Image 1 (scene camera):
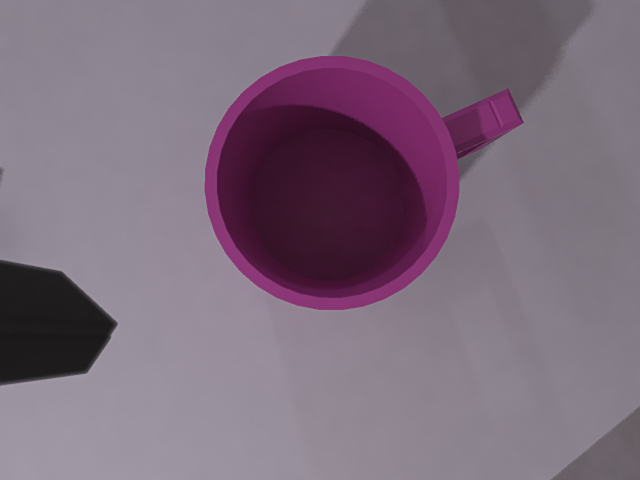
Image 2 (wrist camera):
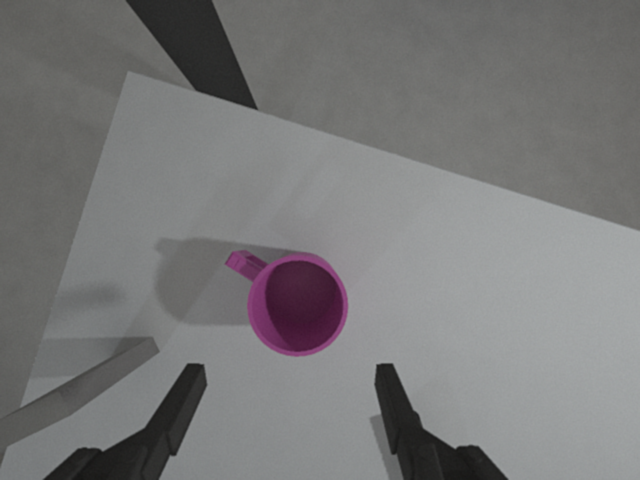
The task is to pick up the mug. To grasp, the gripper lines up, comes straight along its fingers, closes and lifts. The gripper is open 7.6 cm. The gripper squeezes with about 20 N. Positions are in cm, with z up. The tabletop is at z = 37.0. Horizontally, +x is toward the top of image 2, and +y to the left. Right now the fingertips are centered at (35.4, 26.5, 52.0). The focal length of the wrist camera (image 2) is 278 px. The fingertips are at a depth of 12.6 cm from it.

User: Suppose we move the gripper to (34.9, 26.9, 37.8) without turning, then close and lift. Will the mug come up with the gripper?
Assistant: Yes
